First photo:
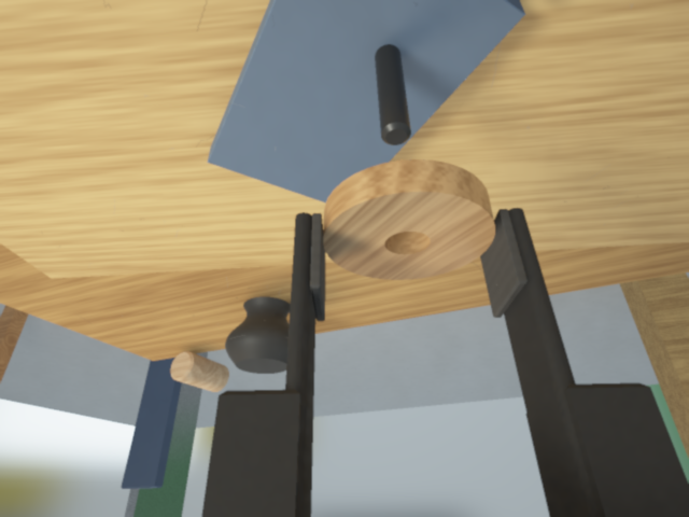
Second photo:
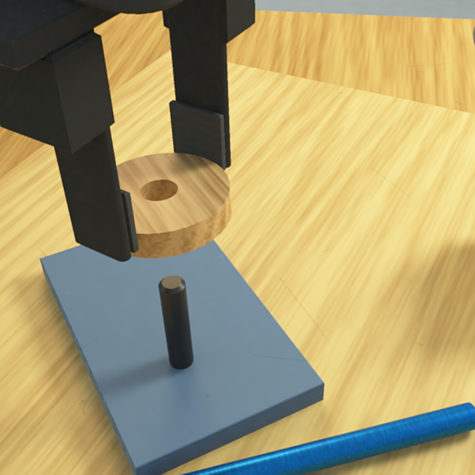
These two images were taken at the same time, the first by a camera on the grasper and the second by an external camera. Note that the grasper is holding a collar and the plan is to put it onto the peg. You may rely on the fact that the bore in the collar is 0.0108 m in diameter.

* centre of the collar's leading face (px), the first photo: [404, 213]
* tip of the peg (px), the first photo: [396, 137]
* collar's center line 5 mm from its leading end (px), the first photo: [406, 230]
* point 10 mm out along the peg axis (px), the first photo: [399, 163]
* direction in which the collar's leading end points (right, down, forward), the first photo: [0.00, -0.88, 0.48]
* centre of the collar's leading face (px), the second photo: [162, 214]
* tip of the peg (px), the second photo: [171, 281]
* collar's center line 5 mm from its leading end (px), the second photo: [160, 200]
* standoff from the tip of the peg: 26.9 mm
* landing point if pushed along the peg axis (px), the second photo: [171, 281]
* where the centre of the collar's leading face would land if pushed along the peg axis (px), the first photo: [396, 137]

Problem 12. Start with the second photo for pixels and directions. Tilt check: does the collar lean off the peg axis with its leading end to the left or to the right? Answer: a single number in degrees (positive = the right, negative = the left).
1

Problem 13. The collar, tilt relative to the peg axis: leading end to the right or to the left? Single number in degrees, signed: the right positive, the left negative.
1

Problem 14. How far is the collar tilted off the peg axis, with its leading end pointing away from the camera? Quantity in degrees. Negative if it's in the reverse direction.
-2

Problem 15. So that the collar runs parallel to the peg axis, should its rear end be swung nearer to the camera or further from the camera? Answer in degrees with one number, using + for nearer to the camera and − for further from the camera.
2

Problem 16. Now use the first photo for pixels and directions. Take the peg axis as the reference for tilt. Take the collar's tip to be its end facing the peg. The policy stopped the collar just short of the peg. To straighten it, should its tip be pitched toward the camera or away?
Its tip should be pitched away from the camera.

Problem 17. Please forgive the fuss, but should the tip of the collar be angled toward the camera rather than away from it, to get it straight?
No
